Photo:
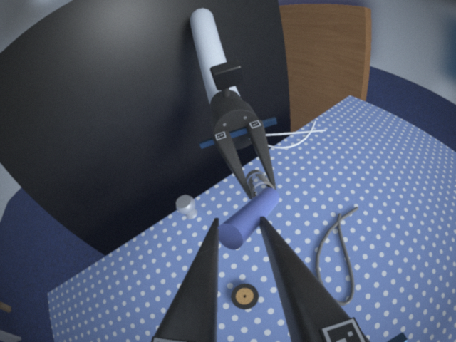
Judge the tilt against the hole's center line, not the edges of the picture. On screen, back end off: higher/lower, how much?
Lower, 3°
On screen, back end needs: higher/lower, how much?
Higher, 3°
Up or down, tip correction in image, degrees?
Down 3°
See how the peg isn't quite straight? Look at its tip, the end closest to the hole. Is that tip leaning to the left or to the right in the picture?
Right
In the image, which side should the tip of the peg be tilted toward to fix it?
Left
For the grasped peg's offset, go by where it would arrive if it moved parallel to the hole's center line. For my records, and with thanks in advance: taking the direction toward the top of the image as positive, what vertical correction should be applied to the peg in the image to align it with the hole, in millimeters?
+1.9 mm
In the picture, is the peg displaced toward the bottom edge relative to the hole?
Yes
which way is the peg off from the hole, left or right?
right
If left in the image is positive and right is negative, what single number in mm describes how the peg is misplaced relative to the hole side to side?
-5.9 mm
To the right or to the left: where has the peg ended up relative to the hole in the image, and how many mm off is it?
To the right, 5.9 mm
